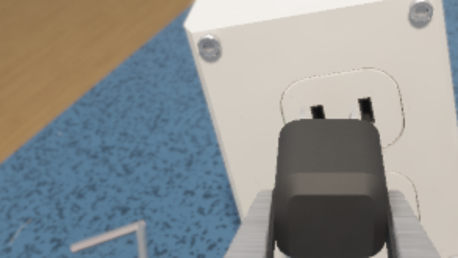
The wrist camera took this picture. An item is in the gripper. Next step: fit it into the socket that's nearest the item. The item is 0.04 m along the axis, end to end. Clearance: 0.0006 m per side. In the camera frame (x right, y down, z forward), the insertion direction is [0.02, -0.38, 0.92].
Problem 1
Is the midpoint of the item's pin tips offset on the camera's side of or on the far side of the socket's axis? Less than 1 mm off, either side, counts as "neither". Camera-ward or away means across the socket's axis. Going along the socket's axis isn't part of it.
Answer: camera's side
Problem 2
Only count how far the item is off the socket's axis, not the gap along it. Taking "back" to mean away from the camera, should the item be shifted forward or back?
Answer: back
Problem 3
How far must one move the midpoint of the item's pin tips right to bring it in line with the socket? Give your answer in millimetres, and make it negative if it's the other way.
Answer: +3.9
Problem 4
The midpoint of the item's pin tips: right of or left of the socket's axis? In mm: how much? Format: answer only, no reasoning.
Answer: left, 3.9 mm
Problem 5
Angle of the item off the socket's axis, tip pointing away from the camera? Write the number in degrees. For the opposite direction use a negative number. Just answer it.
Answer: -2
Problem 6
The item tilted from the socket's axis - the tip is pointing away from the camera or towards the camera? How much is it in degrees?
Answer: towards, 2°
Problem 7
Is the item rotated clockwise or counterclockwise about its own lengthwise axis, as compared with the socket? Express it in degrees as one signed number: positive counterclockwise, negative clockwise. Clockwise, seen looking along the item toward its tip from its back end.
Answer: -11
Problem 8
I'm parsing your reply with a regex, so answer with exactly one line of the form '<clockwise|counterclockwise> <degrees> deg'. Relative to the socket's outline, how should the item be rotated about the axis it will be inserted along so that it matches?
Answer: counterclockwise 11 deg
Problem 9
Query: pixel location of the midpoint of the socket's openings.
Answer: (342, 115)
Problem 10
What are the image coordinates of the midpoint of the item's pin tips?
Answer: (327, 115)
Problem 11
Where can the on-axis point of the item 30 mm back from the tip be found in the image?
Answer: (330, 195)
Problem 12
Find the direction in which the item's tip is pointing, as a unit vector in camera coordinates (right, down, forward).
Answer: [0.00, -0.42, 0.91]
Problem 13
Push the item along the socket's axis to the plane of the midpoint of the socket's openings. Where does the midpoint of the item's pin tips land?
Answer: (327, 107)
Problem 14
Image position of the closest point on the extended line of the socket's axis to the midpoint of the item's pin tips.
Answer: (343, 123)
